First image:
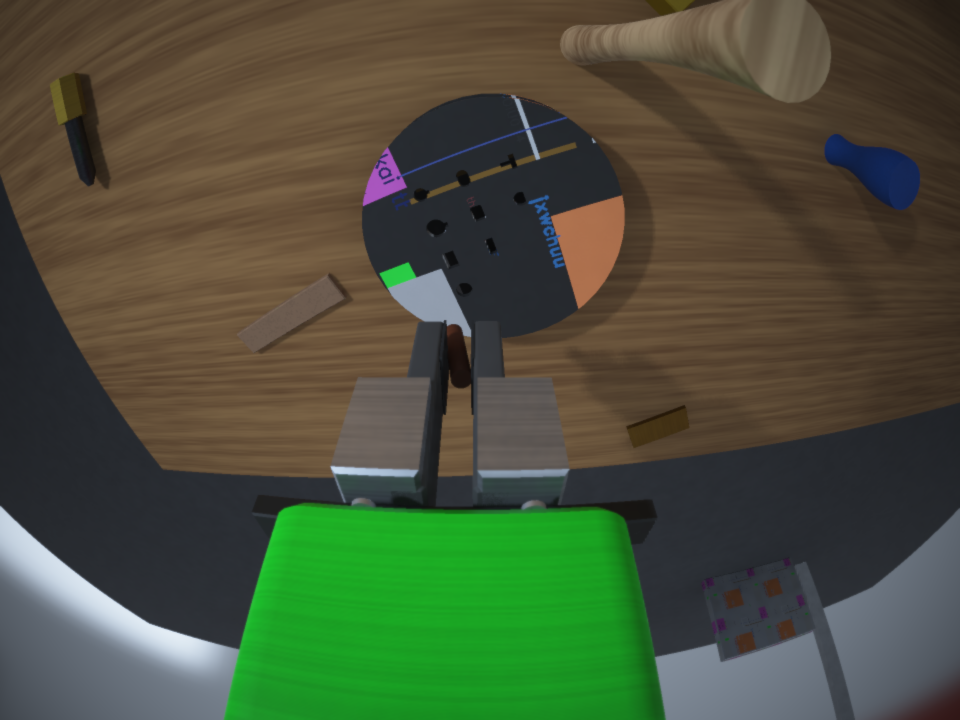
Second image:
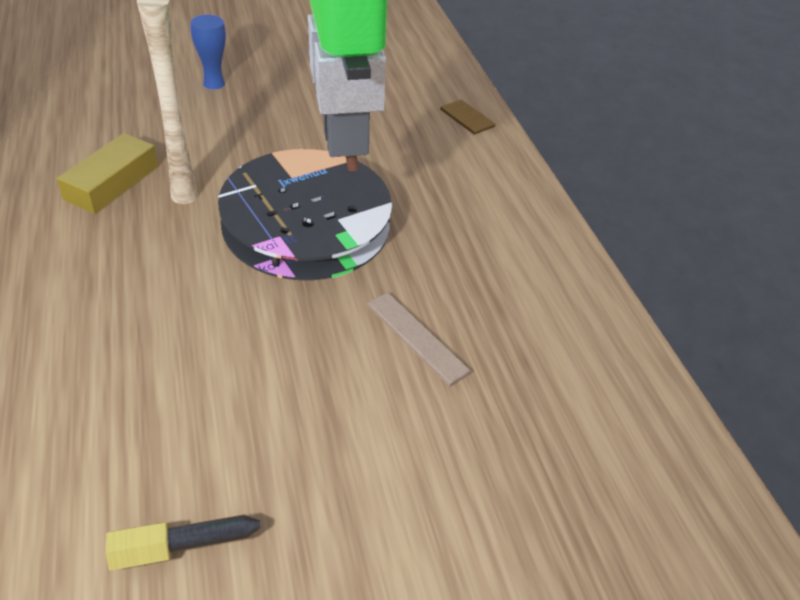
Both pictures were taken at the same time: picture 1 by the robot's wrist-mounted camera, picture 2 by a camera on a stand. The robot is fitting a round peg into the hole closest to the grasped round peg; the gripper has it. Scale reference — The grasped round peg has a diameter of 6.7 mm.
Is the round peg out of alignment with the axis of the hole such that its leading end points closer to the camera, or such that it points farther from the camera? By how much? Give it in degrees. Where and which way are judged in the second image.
Closer, 5 degrees
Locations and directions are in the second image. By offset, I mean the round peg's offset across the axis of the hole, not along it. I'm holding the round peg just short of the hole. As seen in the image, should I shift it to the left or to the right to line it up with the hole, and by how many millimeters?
To the right, 0.8 mm
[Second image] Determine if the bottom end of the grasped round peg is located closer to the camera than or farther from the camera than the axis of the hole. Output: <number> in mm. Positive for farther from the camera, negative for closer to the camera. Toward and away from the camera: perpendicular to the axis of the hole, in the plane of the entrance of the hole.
-3.4
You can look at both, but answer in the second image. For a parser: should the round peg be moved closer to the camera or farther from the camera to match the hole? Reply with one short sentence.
It should be moved farther from the camera.
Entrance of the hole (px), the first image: (464, 289)
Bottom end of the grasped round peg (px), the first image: (453, 332)
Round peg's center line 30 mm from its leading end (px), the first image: (460, 373)
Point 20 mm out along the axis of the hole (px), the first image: (463, 315)
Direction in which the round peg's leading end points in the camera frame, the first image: [-0.12, -0.48, 0.87]
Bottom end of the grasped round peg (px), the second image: (353, 168)
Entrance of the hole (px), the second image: (352, 209)
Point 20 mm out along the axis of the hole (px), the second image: (353, 183)
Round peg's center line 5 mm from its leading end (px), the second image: (351, 160)
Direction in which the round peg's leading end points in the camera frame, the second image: [0.11, 0.75, 0.65]
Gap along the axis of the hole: 33.5 mm
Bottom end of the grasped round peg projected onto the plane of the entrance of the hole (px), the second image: (351, 212)
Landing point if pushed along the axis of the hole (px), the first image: (456, 287)
